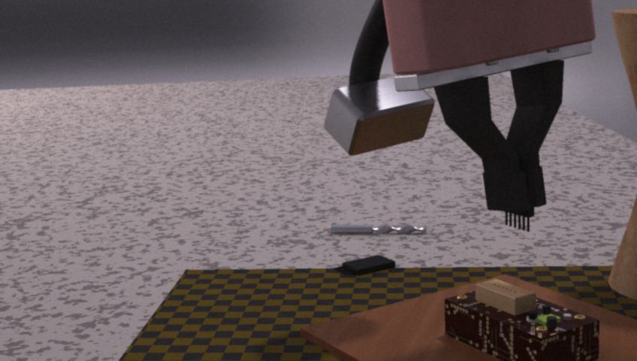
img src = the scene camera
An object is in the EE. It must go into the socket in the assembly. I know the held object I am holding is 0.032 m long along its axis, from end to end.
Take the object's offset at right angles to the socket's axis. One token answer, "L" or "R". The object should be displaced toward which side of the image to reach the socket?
L

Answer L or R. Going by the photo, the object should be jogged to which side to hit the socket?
L
